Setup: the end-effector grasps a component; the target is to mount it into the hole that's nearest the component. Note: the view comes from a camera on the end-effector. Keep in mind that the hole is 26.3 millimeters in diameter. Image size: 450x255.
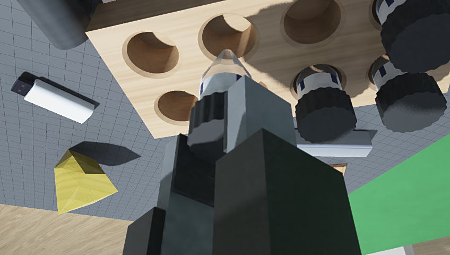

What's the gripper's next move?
It's lined up and straight, so guide it straight in.

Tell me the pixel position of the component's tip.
[227, 54]

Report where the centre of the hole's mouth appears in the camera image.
[229, 40]

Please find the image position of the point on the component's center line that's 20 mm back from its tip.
[226, 83]

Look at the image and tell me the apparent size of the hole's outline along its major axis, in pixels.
54 px

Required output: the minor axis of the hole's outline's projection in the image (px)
45 px

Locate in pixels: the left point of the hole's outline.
[201, 40]

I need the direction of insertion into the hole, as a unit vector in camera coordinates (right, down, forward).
[0.01, -0.76, 0.65]

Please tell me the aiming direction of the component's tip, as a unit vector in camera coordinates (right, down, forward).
[0.01, -0.76, 0.65]

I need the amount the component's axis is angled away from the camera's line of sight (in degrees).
38.1°

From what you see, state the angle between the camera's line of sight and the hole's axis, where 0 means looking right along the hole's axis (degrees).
35.9°

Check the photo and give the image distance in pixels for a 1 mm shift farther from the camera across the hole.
1.7

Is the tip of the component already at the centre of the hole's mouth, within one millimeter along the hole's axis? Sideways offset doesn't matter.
no

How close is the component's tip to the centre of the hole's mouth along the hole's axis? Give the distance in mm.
10.0 mm

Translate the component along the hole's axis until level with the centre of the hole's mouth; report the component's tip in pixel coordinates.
[227, 41]

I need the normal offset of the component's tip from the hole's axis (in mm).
0.8 mm
